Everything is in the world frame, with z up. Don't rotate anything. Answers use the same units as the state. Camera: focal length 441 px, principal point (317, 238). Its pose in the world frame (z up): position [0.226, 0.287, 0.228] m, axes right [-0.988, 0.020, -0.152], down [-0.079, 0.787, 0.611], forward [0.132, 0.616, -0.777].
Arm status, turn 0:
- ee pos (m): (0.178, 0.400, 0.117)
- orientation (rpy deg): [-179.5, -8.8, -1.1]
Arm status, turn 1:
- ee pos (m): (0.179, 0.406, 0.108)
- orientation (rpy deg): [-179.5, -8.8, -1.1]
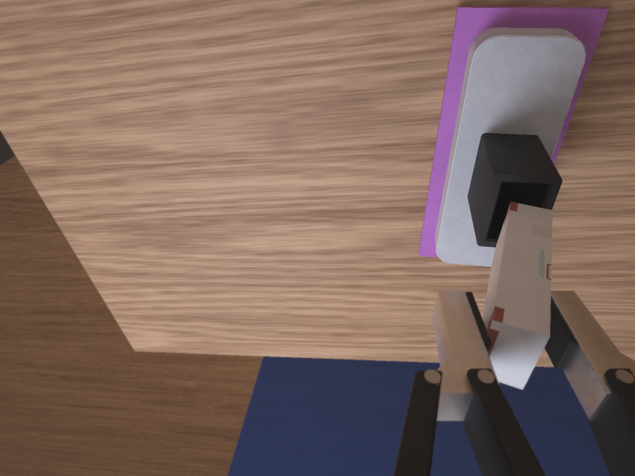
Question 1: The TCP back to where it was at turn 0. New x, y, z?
(0.178, 0.400, 0.117)

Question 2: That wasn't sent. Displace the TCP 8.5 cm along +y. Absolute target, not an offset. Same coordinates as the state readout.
(0.179, 0.491, 0.108)

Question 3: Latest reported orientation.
[-179.5, -8.8, -1.1]
